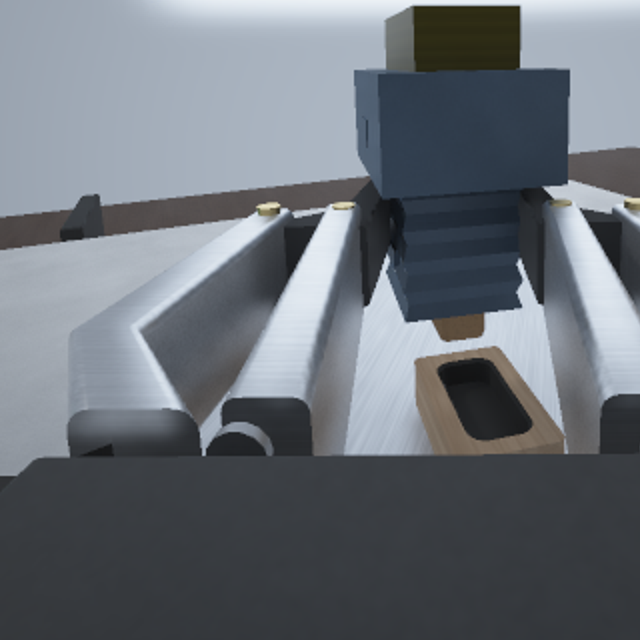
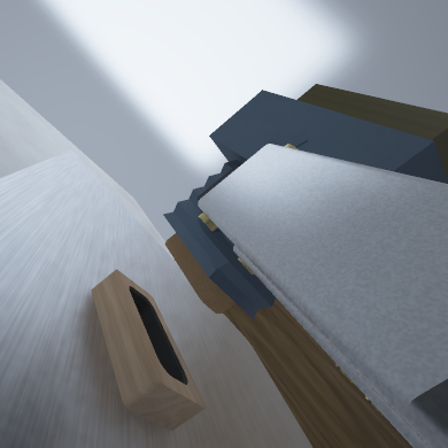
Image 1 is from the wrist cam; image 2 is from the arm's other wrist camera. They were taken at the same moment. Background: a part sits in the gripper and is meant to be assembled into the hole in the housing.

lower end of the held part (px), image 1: (449, 314)
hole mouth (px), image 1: (480, 394)
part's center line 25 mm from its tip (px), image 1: (447, 227)
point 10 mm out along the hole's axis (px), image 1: (480, 361)
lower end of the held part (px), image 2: (188, 275)
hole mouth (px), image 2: (155, 330)
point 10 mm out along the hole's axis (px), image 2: (176, 314)
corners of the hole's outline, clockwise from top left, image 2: (128, 284), (150, 301), (189, 385), (163, 369)
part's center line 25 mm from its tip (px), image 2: (243, 233)
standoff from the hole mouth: 24 mm
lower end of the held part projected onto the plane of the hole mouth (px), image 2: (140, 312)
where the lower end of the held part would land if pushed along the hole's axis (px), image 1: (450, 390)
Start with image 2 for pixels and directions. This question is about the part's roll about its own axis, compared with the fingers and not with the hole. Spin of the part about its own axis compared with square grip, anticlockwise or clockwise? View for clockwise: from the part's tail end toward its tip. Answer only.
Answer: anticlockwise
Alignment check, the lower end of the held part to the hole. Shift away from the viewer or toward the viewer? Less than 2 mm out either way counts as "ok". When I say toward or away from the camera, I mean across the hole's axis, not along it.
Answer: away
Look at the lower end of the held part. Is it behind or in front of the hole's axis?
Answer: in front
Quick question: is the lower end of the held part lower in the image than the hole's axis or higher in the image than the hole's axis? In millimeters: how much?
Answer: higher, 8 mm
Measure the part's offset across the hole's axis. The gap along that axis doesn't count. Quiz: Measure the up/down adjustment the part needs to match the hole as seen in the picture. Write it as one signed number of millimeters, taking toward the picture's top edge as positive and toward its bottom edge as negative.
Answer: -8 mm
